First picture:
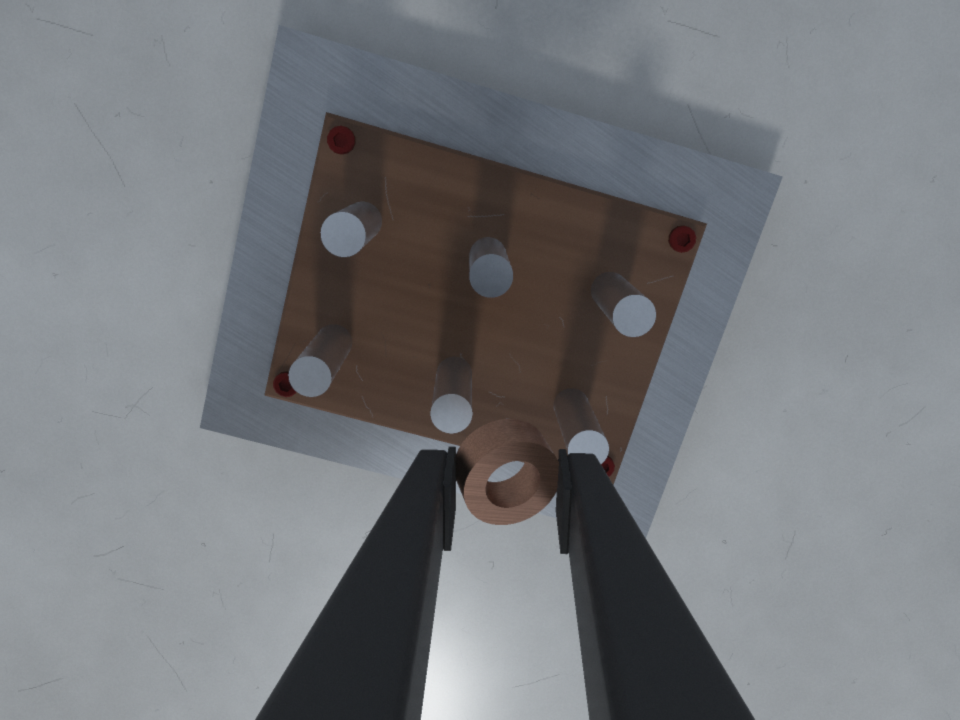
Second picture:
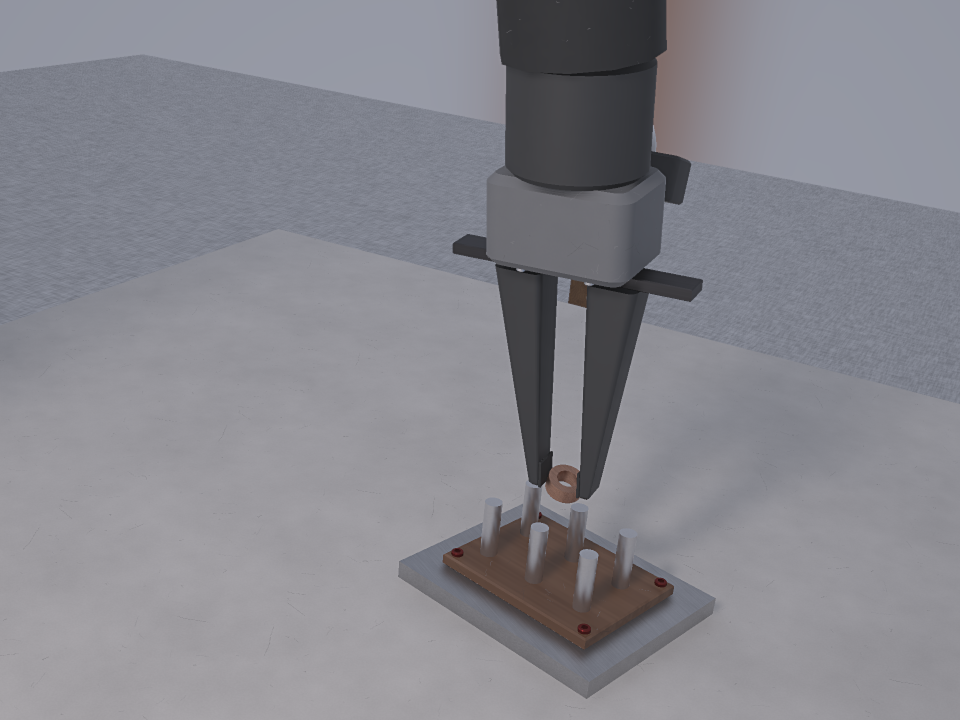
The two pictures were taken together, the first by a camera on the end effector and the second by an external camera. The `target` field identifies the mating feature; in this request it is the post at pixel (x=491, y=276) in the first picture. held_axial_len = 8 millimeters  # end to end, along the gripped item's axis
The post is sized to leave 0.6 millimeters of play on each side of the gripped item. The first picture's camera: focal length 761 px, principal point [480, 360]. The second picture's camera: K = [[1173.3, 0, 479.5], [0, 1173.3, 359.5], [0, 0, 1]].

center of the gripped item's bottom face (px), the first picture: [500, 459]
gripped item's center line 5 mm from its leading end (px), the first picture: [507, 474]
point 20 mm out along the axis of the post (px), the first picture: [493, 292]
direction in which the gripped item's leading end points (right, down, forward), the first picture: [-0.27, -0.46, 0.84]
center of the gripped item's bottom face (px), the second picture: [563, 489]
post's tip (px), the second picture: [579, 507]
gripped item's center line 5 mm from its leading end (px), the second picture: [565, 482]
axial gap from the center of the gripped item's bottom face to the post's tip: 26.5 mm
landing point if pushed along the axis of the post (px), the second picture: [557, 533]
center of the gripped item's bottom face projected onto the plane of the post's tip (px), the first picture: [495, 414]

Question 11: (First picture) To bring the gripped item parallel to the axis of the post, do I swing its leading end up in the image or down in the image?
down

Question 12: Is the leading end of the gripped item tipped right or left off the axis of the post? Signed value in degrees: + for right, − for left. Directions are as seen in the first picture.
-15

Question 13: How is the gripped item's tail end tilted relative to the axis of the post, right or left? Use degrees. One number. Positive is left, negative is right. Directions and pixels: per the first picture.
-15

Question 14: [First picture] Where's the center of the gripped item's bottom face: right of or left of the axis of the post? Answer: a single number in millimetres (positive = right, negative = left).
+1.2

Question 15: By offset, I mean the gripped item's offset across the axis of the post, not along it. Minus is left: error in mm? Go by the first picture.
1.2 mm

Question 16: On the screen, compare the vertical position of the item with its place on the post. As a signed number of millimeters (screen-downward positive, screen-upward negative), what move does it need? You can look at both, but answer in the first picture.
-32.5 mm

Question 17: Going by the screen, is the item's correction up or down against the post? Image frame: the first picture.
The correction is up on the screen.

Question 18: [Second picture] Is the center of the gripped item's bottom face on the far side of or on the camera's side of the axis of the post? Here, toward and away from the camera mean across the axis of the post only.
camera's side

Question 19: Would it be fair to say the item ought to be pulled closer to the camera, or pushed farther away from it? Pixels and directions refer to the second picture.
pushed
